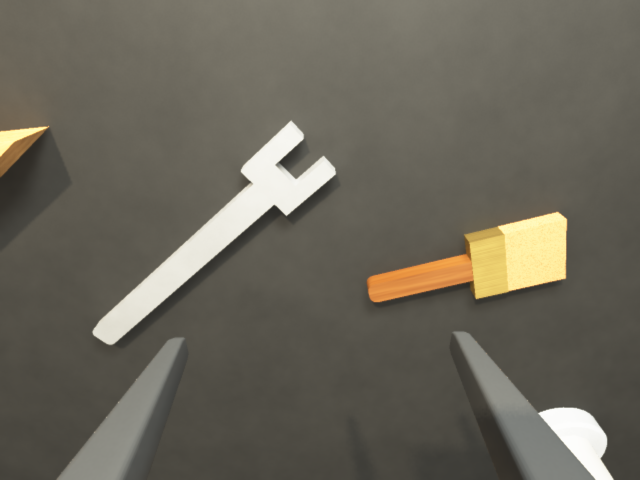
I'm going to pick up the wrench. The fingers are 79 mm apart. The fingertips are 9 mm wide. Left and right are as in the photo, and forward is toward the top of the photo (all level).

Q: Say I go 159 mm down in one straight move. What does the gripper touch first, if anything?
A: Nothing
